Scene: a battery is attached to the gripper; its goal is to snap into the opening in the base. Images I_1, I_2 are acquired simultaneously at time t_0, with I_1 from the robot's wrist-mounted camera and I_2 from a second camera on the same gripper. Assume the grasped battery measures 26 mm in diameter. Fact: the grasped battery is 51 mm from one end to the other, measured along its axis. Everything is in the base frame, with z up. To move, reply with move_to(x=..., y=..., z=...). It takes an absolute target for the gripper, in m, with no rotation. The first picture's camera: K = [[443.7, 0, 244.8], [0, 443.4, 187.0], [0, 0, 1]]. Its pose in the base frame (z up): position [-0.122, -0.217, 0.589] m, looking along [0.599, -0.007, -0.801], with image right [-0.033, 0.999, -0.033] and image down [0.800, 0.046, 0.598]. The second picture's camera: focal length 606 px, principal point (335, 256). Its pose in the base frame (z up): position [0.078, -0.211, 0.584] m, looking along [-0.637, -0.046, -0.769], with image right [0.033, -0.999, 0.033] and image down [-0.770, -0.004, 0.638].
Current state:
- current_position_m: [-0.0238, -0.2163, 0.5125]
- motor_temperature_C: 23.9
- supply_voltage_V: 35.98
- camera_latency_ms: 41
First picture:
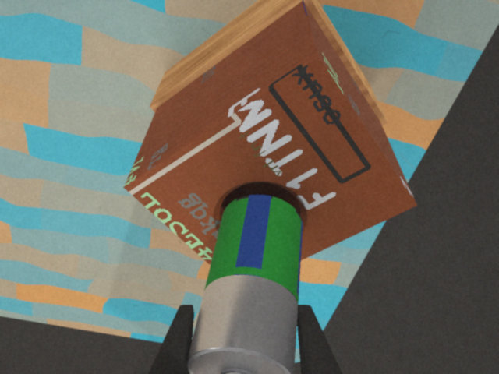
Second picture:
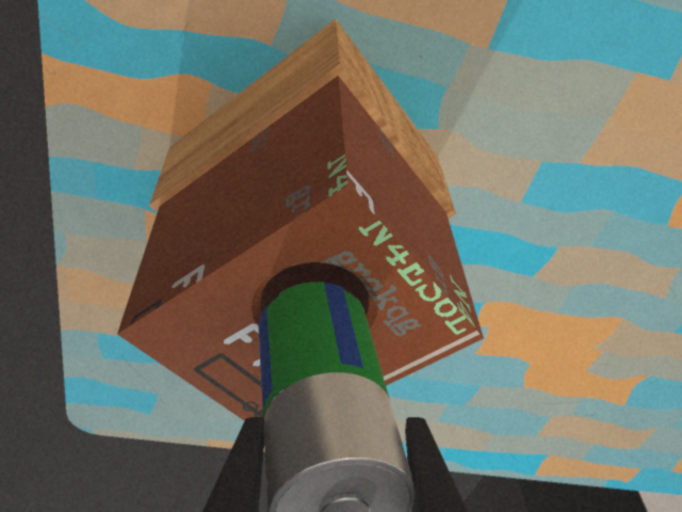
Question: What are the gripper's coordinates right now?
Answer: [-0.0238, -0.2163, 0.5125]

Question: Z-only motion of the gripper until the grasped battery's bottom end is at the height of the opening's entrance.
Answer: move_to(x=-0.0238, y=-0.2163, z=0.5088)
